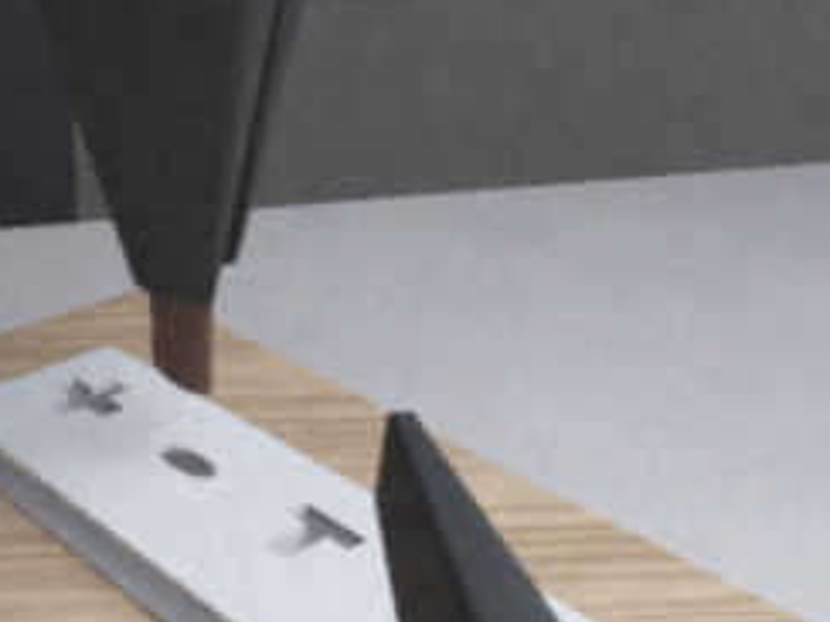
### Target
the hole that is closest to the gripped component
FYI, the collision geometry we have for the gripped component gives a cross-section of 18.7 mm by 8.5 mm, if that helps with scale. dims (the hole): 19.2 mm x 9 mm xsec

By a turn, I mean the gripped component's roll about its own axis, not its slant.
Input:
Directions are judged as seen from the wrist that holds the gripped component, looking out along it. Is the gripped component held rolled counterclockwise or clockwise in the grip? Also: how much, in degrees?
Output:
24° clockwise
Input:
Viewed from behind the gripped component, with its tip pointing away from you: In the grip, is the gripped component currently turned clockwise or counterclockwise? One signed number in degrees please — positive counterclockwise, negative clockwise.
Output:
-24
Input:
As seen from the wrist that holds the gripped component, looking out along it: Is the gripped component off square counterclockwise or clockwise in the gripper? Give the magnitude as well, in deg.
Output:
24° clockwise
